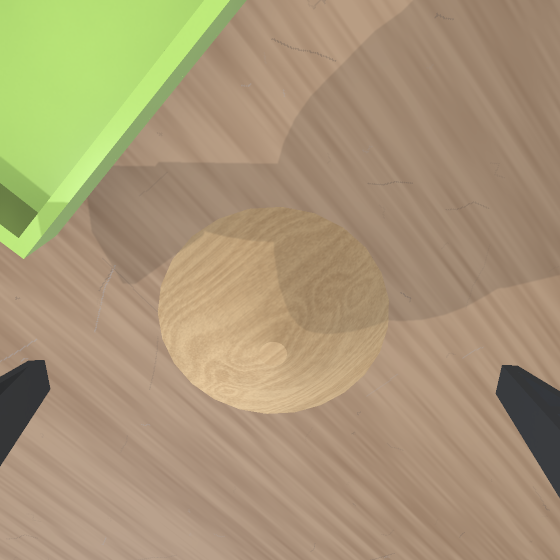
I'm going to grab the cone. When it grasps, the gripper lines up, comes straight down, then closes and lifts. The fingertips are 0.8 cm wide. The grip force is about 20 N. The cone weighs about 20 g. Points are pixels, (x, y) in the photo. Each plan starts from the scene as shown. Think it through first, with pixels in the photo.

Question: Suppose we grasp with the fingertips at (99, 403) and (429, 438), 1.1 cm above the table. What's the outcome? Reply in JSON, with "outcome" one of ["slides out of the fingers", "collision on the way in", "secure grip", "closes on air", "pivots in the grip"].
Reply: Way in: clear.
Between the pads: nothing. They close 0.5 cm short of it.
Answer: {"outcome": "closes on air"}

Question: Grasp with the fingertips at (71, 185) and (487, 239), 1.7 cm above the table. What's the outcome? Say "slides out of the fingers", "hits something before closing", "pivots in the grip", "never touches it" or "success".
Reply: Way in: a finger hits the tray at (66, 177).
Answer: hits something before closing
